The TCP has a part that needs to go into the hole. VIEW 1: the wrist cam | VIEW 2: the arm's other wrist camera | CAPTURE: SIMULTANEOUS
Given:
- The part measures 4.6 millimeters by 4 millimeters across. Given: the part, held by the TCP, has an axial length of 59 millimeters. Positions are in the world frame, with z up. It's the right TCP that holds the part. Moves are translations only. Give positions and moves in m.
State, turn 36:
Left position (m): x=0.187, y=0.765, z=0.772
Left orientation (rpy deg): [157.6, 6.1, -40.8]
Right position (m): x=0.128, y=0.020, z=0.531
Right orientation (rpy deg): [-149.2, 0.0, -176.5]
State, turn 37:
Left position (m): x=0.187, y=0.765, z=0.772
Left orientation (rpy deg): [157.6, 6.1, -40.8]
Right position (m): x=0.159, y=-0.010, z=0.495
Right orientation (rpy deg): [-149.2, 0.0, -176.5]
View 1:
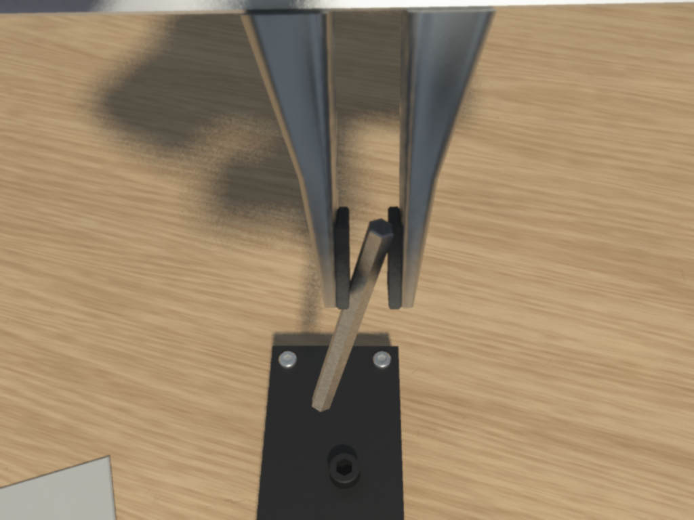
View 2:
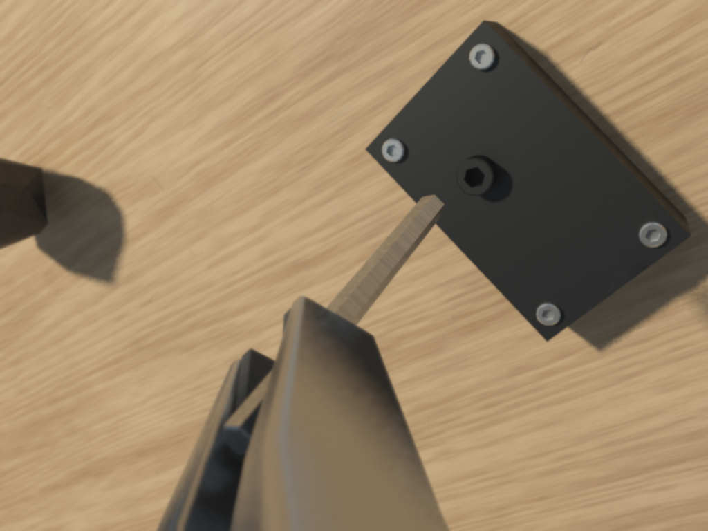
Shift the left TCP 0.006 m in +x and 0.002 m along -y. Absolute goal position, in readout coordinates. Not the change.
x=0.193, y=0.763, z=0.772
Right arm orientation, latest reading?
[-149.2, 0.0, -176.5]
